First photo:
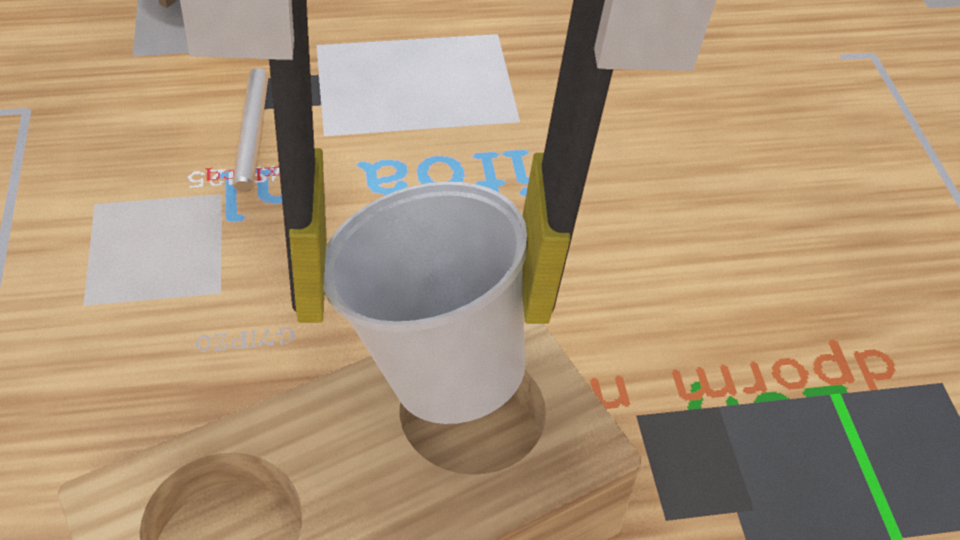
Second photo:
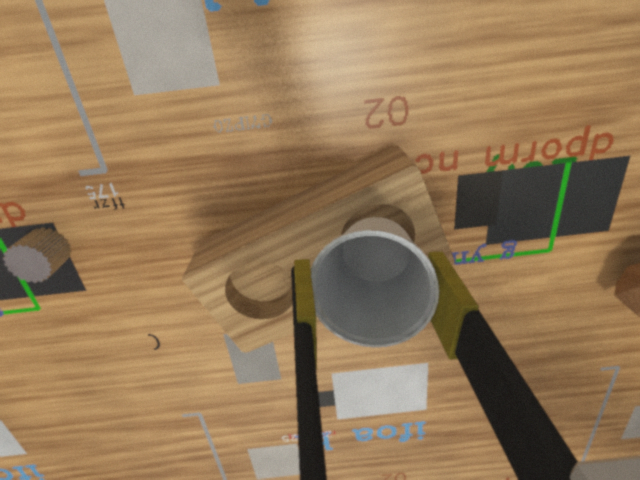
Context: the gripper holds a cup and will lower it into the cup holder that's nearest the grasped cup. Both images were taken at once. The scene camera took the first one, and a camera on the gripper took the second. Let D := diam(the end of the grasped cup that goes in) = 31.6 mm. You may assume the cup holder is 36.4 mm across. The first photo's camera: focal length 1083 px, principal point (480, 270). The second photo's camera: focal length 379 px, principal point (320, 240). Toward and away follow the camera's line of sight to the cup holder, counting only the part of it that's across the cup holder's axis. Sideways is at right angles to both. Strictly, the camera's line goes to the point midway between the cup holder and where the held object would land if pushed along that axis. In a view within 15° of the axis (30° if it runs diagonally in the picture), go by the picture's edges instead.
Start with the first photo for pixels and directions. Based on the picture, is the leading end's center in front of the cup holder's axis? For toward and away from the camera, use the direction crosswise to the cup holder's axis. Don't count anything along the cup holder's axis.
No

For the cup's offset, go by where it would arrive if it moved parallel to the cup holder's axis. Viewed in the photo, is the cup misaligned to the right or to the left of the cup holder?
Left

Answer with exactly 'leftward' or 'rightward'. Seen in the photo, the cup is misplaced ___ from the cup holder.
leftward

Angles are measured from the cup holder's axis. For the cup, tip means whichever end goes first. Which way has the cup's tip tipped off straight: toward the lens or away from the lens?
Toward the lens, by 7°.

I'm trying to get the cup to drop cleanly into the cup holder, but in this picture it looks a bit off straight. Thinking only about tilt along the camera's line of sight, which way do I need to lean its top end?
Toward the camera
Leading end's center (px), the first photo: (459, 371)
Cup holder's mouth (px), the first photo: (472, 409)
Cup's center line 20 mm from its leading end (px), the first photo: (441, 312)
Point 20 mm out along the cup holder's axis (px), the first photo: (475, 362)
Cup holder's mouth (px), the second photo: (377, 238)
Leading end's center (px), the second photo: (376, 251)
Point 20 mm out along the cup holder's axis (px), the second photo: (386, 260)
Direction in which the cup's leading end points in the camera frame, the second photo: [0.18, -0.34, 0.92]
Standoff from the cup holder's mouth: 14.3 mm
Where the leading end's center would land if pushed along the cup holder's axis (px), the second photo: (370, 236)
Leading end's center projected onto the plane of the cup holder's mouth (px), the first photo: (458, 404)
